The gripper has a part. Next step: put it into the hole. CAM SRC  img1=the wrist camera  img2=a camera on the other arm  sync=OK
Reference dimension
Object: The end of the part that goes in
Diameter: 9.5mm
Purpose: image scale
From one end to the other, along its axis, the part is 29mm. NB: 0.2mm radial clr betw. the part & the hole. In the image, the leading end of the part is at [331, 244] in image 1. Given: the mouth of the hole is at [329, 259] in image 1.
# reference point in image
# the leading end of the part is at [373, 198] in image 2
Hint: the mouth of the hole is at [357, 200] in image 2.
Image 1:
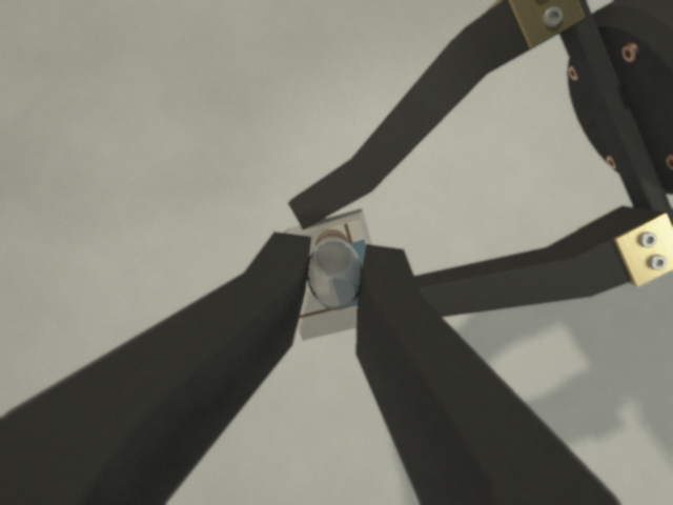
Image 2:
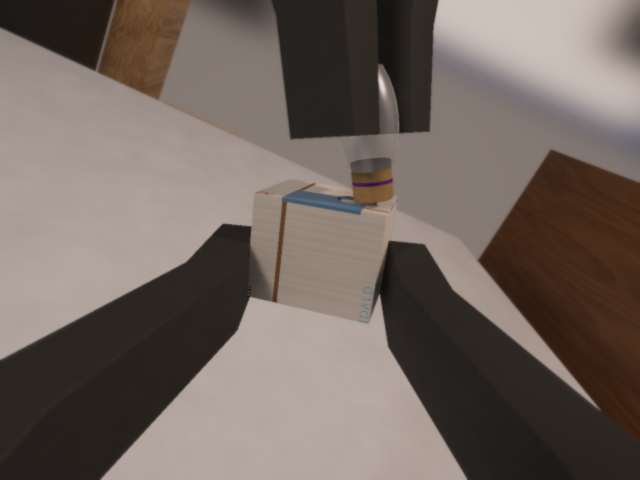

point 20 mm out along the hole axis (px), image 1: [320, 277]
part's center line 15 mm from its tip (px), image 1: [334, 267]
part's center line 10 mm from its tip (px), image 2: [370, 156]
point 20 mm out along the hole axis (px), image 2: [369, 116]
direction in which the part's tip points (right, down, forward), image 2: [0.12, 0.95, 0.30]
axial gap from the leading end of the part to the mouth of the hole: 2 mm
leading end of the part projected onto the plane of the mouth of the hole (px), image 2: [372, 204]
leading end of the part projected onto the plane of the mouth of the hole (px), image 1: [332, 243]
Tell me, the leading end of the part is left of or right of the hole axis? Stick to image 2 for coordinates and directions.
right
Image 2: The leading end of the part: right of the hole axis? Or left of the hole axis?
right
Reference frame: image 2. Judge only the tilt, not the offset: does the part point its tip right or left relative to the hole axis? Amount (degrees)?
right, 13°
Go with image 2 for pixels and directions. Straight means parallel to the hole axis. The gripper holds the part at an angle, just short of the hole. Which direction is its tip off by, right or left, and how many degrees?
Right, 13 degrees
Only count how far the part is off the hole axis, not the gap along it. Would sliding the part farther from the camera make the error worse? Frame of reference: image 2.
No
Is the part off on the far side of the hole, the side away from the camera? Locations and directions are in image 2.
No
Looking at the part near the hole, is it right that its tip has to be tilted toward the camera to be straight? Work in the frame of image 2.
Yes
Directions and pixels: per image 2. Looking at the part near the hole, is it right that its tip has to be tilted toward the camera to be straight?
Yes
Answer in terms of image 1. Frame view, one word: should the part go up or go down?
down
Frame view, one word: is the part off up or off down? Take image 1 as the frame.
up
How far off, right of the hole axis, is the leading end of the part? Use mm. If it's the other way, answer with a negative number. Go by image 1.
1
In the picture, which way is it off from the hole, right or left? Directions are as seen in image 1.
right
